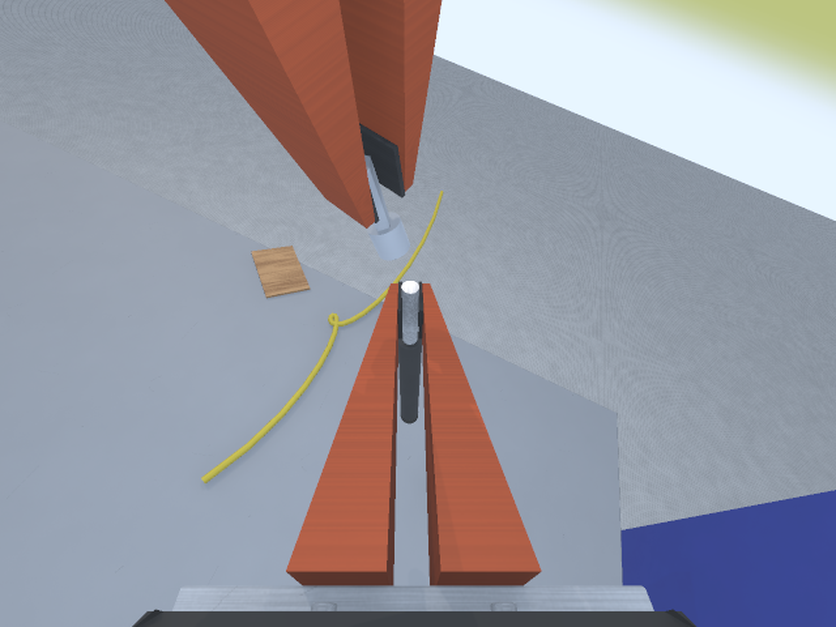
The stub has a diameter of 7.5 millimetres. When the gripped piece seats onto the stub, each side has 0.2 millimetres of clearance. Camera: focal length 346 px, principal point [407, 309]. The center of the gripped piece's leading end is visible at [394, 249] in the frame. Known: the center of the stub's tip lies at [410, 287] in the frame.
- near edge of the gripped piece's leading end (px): [394, 260]
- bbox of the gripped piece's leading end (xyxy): [378, 238, 410, 261]
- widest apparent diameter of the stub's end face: 18 px
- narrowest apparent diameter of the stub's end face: 13 px
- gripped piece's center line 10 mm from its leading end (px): [384, 226]
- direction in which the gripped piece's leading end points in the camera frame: [0.30, 0.63, 0.72]
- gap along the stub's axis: 27.1 mm
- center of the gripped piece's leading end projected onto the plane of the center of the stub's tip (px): [396, 299]
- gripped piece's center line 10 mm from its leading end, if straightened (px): [393, 226]
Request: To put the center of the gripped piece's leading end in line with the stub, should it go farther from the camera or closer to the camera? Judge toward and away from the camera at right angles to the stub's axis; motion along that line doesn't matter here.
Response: farther
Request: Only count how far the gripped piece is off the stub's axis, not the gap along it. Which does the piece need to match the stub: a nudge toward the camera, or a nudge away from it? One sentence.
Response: It needs a nudge away from the camera.
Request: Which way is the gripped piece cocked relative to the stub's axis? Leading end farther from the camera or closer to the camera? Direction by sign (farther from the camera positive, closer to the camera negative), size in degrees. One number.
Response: -3
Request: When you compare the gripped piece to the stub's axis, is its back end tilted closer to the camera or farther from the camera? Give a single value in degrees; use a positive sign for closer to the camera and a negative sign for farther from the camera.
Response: -3
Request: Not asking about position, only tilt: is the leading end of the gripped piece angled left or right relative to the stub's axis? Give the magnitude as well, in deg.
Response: 17° right
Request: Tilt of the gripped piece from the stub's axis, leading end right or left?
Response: right
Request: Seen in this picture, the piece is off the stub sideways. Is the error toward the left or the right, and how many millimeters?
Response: Toward the left, 6.0 mm
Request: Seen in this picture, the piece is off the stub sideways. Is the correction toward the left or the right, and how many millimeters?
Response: Toward the right, 6.0 mm
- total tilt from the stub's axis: 17°
